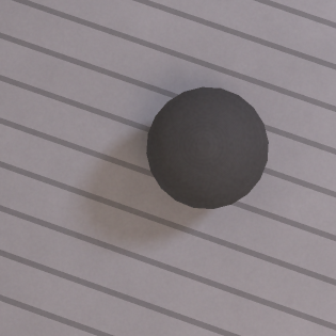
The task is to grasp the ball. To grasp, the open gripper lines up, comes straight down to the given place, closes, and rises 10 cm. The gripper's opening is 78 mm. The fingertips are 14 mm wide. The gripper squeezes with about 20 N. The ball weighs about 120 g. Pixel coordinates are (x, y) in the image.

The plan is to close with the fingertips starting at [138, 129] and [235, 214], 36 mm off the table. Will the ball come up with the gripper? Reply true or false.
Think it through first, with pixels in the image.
Way in: clear.
The fingers overlap it by 34 mm from their tips.
Width at the pads: 68 mm
Once gripped, the pads press on it about 20° from head-on.
Weight: about 120 g
Center of mass: [207, 147], 19 mm horizontally from the middle of where it's gripped
The pads can hold that.
Answer: true
